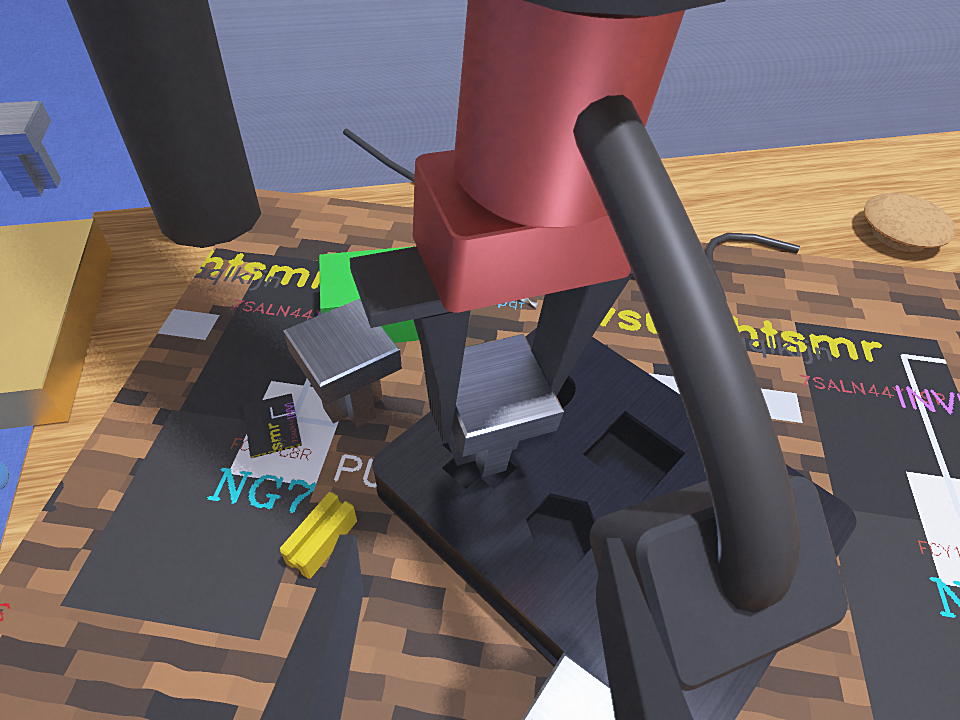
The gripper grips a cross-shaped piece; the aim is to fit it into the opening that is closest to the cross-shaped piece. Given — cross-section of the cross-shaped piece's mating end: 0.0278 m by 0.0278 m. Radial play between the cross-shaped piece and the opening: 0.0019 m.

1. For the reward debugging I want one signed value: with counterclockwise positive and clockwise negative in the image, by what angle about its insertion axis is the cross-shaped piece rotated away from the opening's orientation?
-25°
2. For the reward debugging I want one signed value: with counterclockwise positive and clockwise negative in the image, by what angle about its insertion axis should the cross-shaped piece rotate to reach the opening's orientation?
25°
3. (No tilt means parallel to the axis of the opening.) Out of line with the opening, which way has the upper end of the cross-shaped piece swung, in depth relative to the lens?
Toward the lens
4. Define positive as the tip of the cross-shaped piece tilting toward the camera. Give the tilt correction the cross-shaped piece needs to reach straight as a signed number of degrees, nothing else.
3
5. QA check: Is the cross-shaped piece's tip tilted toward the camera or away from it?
The tip is tilted 3° away from the camera.
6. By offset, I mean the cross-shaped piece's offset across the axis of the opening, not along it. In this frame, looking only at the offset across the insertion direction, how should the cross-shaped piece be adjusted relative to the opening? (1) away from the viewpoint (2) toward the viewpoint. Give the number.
2
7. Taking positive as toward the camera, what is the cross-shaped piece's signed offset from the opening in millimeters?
-2 mm
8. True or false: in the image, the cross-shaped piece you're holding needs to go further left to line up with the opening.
True
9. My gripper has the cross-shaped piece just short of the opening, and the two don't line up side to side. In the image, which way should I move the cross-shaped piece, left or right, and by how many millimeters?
Left, 1 mm
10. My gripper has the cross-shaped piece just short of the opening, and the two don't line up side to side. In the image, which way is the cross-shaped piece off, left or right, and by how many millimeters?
Right, 1 mm
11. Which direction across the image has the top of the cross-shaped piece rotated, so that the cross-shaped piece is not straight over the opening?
Right
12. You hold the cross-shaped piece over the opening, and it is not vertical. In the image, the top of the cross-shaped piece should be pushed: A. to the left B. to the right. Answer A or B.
A
